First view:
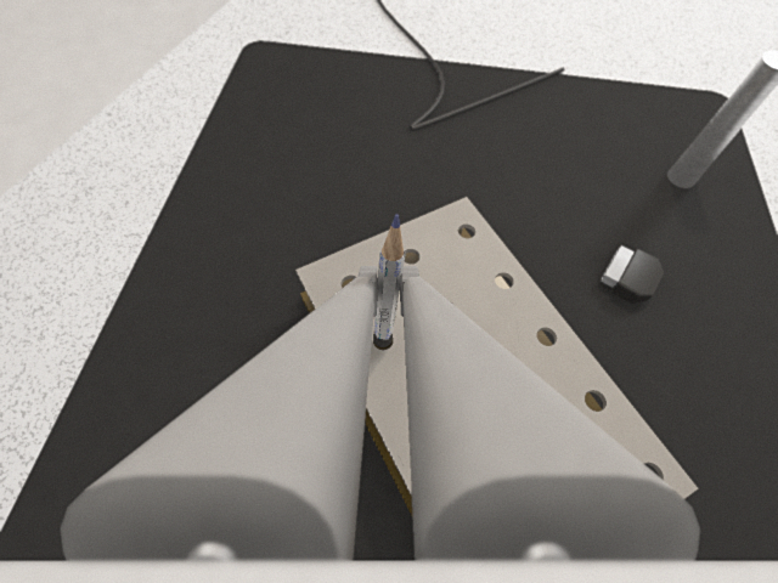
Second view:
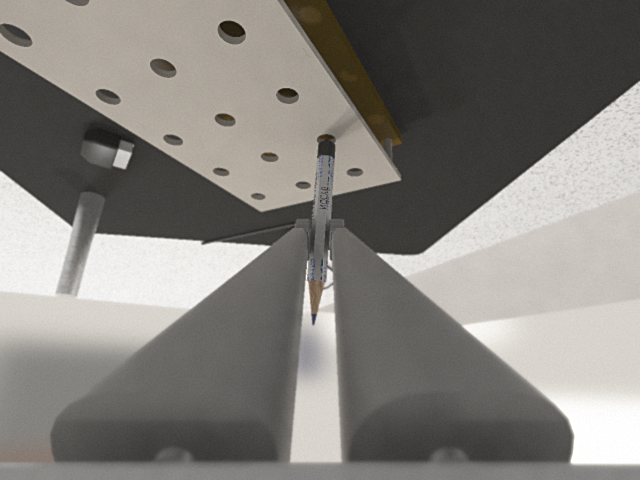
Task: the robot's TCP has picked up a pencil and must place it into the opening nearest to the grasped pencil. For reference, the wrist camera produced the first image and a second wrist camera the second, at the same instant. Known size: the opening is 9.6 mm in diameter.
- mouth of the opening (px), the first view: (383, 340)
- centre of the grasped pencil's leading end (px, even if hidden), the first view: (382, 339)
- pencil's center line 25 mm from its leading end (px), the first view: (385, 314)
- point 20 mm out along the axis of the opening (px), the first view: (383, 322)
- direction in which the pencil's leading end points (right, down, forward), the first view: [-0.07, 0.52, 0.85]
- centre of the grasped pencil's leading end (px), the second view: (327, 143)
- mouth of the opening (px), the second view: (326, 140)
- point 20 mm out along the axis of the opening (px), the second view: (325, 175)
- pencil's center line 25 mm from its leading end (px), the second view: (323, 190)
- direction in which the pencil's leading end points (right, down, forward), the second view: [0.07, -0.95, 0.32]
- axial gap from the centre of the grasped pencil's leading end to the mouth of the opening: 2.8 mm
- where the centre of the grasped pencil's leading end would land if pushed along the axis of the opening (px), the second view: (327, 139)
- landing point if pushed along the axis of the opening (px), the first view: (382, 342)
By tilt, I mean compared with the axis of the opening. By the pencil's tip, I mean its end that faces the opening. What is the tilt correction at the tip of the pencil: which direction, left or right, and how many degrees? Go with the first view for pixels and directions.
Right, 3°
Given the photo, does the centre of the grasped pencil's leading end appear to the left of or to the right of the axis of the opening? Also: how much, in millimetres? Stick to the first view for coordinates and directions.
0.4 mm left
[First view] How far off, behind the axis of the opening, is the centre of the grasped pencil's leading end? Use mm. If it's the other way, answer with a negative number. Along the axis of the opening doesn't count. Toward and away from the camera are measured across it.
-0.8
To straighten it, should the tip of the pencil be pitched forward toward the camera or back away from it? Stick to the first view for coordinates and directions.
The tip should be pitched back away from the camera.
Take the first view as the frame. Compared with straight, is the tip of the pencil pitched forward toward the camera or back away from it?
The tip is pitched forward toward the camera.
